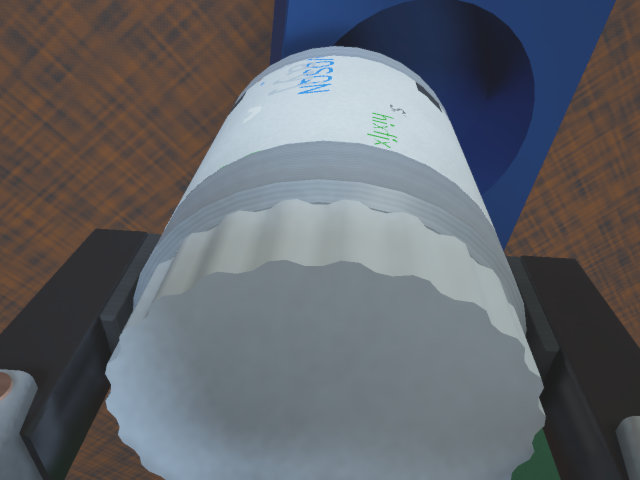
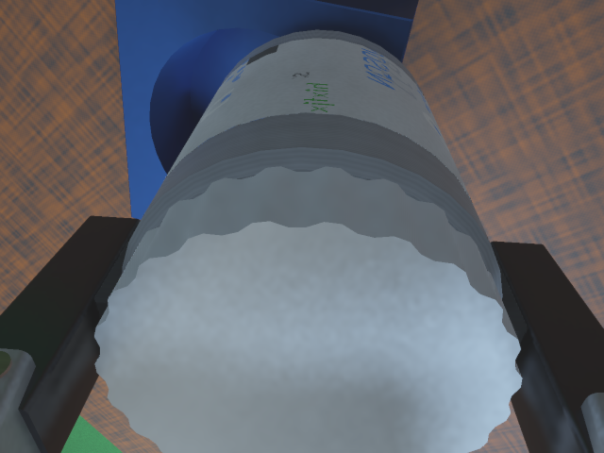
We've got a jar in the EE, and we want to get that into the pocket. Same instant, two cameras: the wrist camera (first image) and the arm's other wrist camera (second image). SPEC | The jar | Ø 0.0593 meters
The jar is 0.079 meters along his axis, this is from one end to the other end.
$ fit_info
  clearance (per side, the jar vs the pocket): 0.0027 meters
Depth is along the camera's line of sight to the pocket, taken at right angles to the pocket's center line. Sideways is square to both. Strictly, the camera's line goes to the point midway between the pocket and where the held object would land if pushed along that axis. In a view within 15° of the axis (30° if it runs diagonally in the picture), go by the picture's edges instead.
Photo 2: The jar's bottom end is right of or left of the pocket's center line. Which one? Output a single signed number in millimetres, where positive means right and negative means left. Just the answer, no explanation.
22.5

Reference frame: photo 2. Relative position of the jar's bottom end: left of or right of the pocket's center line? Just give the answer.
Right

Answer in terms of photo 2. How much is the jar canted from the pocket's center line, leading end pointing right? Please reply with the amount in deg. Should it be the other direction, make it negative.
-11

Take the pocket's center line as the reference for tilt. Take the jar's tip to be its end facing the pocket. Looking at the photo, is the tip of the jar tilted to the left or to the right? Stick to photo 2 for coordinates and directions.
To the left.

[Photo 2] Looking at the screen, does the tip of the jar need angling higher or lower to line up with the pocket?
Lower

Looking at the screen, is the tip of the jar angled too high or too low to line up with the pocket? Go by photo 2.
Too high

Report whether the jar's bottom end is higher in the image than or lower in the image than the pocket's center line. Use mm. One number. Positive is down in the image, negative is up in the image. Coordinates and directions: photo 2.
-5.1
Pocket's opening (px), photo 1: (416, 129)
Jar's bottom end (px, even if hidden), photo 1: (336, 163)
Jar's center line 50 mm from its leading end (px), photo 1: (328, 288)
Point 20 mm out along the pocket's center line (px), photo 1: (440, 164)
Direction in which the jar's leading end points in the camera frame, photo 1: [0.06, -0.57, 0.82]
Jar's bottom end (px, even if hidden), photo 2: (318, 143)
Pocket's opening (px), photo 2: (248, 143)
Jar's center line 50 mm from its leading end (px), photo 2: (311, 259)
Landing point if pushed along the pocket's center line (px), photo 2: (323, 134)
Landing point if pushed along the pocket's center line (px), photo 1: (332, 151)
